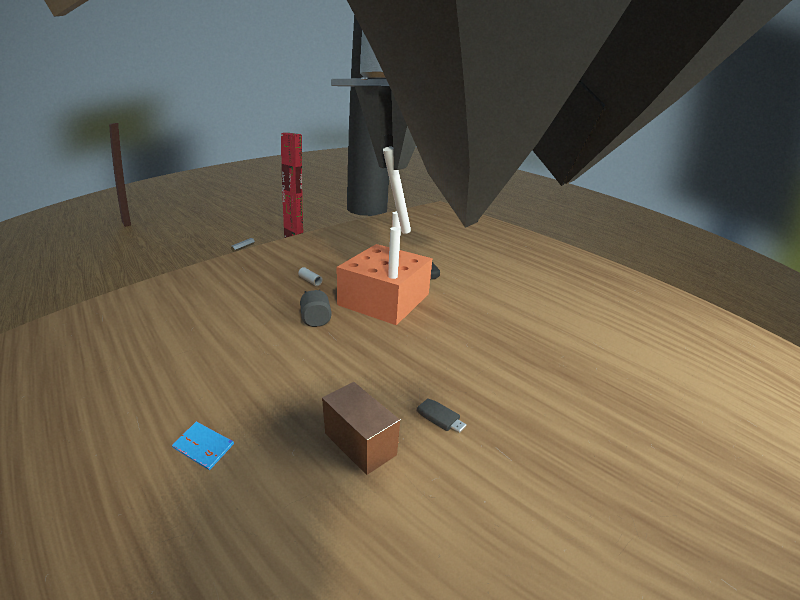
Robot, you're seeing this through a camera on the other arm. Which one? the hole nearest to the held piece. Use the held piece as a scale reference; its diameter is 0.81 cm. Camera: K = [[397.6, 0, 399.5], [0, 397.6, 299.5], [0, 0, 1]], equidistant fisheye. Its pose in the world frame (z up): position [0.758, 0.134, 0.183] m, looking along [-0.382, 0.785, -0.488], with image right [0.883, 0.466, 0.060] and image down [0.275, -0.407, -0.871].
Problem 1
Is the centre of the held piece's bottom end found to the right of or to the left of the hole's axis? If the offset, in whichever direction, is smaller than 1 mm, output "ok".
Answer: ok
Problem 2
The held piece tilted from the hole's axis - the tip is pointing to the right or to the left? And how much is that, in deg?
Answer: 13.2 deg right
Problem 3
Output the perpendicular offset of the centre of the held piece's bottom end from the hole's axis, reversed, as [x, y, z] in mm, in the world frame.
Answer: [0.1, -0.1, 0.0]
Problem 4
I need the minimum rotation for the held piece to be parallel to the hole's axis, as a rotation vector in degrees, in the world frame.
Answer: [-20, 5, 0]
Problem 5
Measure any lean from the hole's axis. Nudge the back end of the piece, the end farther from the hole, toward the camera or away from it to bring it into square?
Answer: Away from it
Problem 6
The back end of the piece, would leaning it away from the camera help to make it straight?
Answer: Yes
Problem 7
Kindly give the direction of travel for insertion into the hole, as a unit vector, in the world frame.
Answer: [0.00, 0.00, -1.00]
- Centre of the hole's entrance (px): (403, 268)
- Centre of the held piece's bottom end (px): (406, 231)
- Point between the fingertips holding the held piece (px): (393, 167)
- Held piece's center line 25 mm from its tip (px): (400, 206)
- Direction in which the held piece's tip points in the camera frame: [0.18, 0.70, 0.69]
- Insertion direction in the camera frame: [-0.06, 0.87, 0.49]
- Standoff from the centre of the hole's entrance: 34.4 mm
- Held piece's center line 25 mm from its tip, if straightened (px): (408, 202)
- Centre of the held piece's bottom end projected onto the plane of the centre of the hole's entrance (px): (403, 268)
